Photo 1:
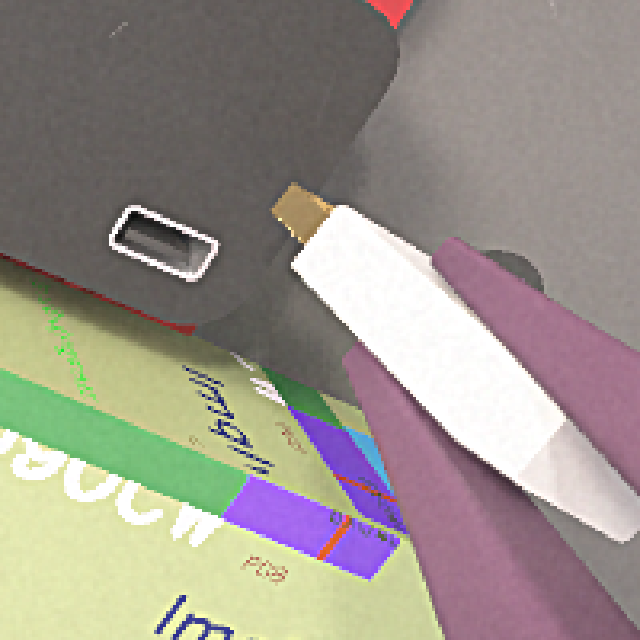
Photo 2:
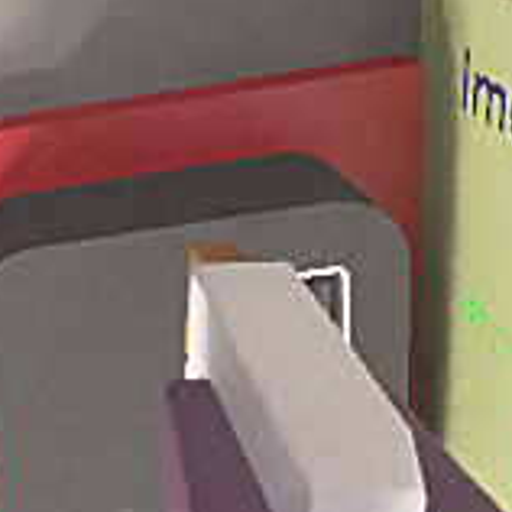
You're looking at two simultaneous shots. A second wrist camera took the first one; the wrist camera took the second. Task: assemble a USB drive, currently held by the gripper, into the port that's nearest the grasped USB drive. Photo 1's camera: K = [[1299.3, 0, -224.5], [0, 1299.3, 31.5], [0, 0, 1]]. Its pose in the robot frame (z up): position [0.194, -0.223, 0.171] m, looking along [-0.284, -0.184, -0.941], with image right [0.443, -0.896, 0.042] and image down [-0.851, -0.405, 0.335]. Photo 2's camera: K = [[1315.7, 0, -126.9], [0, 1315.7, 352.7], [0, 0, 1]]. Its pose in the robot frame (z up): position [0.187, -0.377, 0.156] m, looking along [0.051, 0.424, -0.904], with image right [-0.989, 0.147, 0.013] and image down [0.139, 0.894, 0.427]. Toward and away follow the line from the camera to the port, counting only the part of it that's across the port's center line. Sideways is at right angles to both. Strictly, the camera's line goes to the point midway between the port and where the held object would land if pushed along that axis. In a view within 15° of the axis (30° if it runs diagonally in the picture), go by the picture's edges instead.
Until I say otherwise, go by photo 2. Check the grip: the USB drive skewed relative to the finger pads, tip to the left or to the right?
right
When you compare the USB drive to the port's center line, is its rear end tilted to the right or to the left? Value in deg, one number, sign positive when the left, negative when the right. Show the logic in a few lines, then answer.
Tip at [210, 296]
30 mm back along its center line: [284, 435]
If it were straight, that would be at [300, 439]
The difference has a component of 16.3 px to the left
At about 12.26 px/mm, that's 16.3 / 12.26 = 1.3 mm
Its rear end leans asin(1.3 / 30) = 2° that way, so its tip points to the right
Answer: 2
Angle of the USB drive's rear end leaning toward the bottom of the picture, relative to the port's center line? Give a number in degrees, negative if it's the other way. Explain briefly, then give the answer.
Tip at [210, 296]
30 mm back along its center line: [284, 435]
If it were straight, that would be at [300, 439]
The difference has a component of 3.4 px toward the top of the picture
At about 10.92 px/mm, that's 3.4 / 10.92 = 0.3 mm
Its rear end leans asin(0.3 / 30) = 1° that way, so its tip points toward the bottom of the picture
Answer: -1
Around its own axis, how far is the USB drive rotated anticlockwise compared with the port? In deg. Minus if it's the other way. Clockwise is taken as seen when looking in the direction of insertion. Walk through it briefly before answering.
Across its tip, its midline runs from [187, 296] to [232, 295]
Matched to the port, that would run from [187, 299] to [232, 293]
So it's rolled about 6° clockwise
Answer: -6
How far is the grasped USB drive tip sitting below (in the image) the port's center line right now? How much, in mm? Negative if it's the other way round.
-7.8
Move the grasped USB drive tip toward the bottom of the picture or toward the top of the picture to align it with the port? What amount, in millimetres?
down, 7.8 mm
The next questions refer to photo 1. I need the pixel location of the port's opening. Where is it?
[163, 243]
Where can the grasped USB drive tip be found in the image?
[318, 218]
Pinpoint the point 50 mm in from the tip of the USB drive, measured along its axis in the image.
[597, 481]
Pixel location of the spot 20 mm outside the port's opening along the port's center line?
[219, 328]
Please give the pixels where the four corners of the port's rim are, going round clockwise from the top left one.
[131, 208], [215, 245], [194, 277], [111, 241]
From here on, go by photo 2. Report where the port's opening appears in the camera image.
[319, 327]
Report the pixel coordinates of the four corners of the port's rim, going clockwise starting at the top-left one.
[294, 278], [342, 271], [343, 374], [296, 381]
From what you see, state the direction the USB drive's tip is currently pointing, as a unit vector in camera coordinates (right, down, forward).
[0.03, -0.42, 0.91]
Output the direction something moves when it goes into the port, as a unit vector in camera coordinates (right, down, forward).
[-0.01, -0.43, 0.90]
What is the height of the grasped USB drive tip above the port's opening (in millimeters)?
9.3 mm
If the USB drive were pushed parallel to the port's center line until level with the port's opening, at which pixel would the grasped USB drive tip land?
[189, 263]
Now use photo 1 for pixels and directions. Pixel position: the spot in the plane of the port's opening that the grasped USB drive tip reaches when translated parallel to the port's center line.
[286, 184]
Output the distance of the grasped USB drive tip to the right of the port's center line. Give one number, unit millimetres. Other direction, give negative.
16.8
